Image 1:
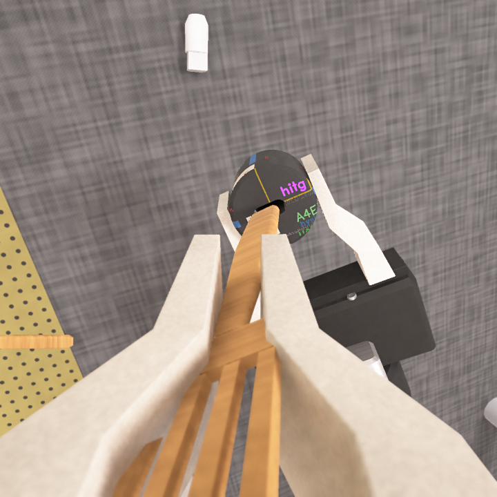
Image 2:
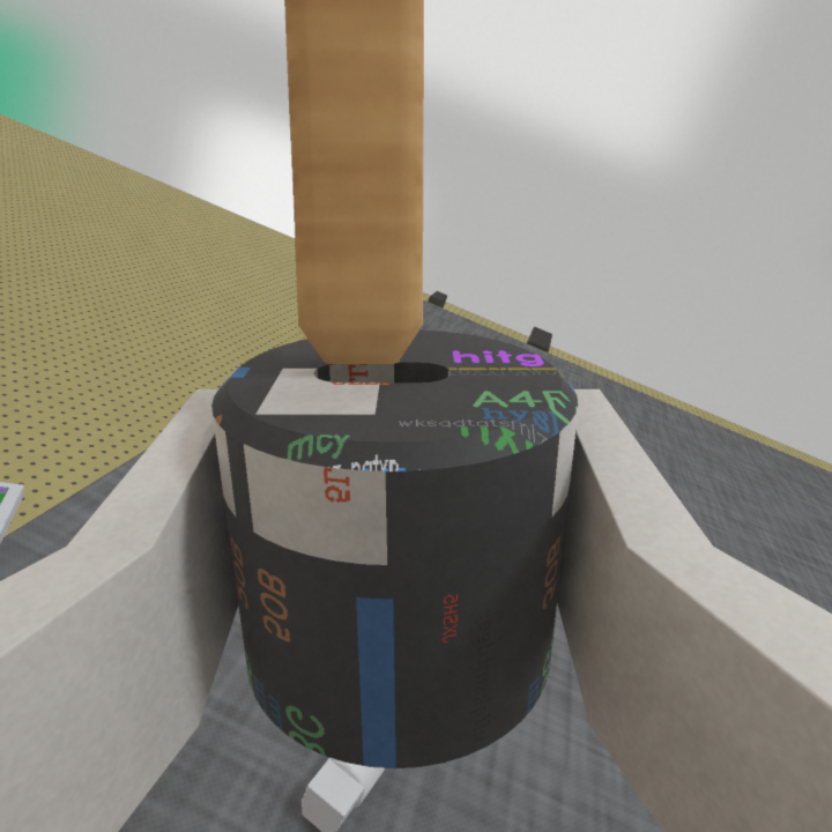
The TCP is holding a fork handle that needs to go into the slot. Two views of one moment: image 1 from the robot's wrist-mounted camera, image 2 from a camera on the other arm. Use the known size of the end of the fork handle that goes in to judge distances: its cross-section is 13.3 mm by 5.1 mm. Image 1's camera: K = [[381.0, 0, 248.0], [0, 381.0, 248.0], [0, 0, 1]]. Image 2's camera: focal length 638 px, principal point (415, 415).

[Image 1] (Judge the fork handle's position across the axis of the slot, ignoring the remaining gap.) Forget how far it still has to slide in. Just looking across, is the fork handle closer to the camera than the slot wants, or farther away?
farther away

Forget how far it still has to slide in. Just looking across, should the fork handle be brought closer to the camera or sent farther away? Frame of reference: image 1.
closer

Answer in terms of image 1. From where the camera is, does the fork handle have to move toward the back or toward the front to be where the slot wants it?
front

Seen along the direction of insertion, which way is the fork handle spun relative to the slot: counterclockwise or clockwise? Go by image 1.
It's spun counterclockwise.

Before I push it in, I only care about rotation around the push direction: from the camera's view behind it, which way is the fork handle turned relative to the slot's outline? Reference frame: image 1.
Counterclockwise

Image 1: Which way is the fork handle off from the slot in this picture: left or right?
left

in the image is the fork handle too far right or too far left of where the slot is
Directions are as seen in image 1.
too far left

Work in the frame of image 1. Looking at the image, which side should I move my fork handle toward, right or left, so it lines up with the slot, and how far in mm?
Right, 2.1 mm

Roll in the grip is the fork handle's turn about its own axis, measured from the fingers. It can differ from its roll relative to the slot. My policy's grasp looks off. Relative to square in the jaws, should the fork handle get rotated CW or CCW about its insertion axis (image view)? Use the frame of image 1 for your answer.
CW

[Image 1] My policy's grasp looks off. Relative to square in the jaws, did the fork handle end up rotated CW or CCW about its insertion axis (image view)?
CCW

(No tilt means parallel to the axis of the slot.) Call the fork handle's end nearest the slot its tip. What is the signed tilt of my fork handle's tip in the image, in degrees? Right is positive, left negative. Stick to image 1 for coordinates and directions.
3.2°

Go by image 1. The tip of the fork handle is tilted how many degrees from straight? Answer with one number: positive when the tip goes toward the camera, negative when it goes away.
-8.3°

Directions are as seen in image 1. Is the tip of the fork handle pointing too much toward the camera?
No

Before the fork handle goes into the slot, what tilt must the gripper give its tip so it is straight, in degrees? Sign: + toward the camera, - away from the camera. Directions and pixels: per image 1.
+8.3°
